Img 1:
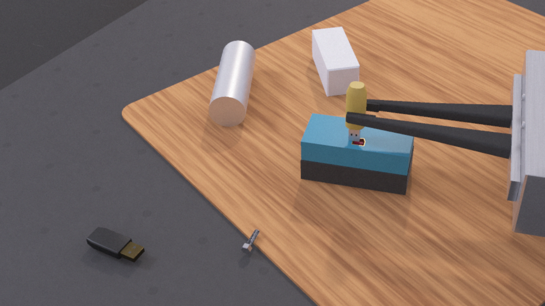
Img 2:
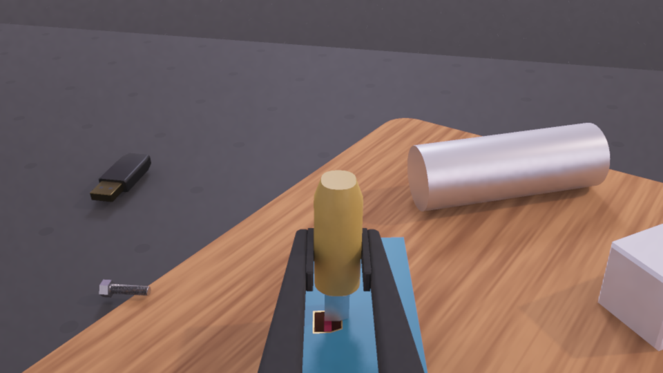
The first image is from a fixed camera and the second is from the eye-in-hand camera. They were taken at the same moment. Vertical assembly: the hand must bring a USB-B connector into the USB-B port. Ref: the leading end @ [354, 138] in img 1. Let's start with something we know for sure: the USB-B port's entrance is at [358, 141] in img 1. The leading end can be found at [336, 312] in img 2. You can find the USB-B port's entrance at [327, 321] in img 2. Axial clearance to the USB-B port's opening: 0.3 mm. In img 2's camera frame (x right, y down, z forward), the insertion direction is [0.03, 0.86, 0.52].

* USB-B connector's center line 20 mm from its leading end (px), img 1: [355, 116]
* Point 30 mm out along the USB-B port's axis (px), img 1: [360, 108]
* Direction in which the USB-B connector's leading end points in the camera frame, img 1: [0.03, 0.80, 0.61]
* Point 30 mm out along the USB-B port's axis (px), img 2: [323, 239]
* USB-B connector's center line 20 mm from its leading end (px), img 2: [337, 259]
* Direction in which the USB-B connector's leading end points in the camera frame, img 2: [-0.01, 0.86, 0.51]
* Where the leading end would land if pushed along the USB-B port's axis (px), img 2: [336, 313]
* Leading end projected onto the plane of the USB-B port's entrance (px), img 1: [354, 138]

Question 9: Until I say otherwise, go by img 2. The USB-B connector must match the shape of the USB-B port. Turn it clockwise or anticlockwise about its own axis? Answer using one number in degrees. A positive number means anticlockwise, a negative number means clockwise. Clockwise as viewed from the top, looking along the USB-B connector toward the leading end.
0

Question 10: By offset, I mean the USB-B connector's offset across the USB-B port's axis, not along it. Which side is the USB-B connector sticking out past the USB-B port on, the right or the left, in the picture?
right

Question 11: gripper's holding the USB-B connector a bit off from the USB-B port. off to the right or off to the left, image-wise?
to the right

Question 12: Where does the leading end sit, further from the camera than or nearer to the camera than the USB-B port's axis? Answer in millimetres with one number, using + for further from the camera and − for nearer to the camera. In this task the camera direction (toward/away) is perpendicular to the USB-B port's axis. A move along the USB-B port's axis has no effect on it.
3.6

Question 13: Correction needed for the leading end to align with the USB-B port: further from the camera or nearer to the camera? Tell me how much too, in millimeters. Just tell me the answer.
3.6 mm nearer

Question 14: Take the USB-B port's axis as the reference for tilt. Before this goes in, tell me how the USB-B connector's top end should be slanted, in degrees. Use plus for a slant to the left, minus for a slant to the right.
+2°

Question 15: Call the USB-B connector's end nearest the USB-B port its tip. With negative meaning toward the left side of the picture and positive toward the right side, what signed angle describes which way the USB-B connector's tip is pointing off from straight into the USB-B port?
-2°

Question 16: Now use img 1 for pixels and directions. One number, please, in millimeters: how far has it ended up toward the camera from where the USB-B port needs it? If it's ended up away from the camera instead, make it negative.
-3.3 mm

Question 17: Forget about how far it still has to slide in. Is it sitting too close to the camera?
No
